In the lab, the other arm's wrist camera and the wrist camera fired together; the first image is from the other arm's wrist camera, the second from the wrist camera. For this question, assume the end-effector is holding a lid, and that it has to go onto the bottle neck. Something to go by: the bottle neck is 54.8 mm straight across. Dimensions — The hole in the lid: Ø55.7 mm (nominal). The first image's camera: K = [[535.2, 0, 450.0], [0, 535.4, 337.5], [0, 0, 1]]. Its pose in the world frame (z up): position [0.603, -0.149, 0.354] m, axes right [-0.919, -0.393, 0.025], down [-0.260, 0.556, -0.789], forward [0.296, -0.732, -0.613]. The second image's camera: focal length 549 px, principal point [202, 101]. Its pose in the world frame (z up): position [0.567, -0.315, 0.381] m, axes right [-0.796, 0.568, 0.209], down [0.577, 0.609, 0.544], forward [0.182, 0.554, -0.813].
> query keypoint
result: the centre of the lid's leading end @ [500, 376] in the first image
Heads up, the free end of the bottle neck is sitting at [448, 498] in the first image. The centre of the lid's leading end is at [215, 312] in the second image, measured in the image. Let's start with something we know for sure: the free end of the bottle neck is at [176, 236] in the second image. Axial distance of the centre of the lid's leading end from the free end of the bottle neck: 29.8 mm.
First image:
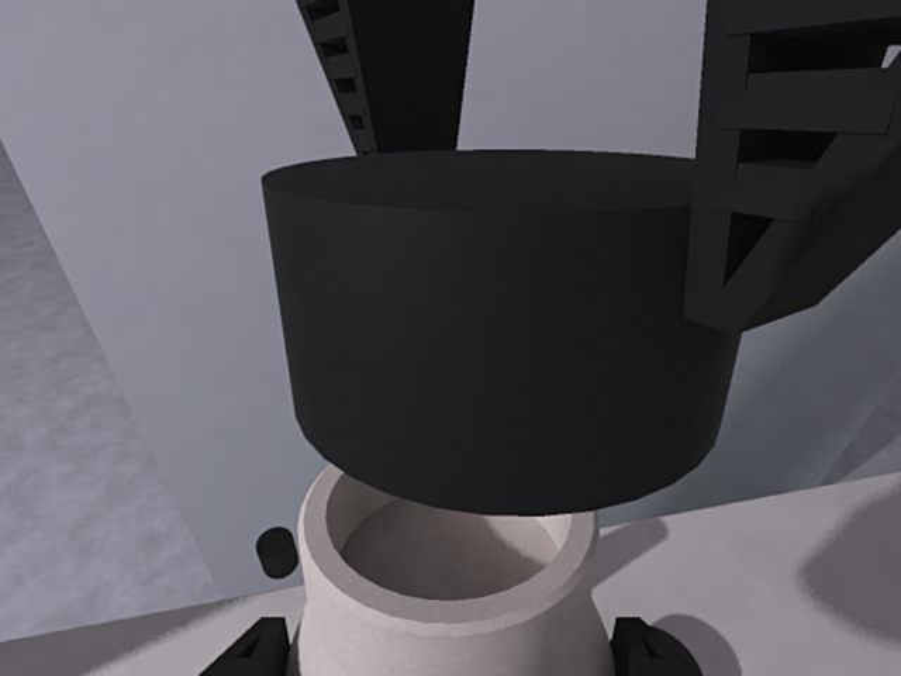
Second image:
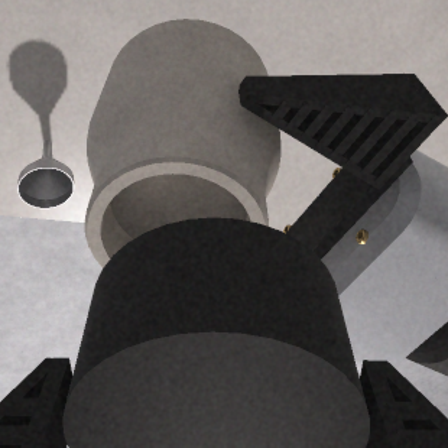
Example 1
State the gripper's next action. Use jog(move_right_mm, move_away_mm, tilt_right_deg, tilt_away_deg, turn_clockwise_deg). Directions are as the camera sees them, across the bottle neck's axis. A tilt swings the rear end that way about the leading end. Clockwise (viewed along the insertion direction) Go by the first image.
jog(-8.4, 7.9, 0, 0, 0)
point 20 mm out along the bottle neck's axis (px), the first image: [447, 405]
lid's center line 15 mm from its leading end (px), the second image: [215, 367]
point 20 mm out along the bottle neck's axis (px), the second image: [172, 288]
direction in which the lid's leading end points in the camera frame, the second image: [0.02, -0.47, 0.88]
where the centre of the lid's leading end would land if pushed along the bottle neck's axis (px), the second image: [214, 229]
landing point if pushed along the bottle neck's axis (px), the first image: [495, 530]
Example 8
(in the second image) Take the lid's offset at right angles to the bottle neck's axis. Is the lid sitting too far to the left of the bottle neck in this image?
No
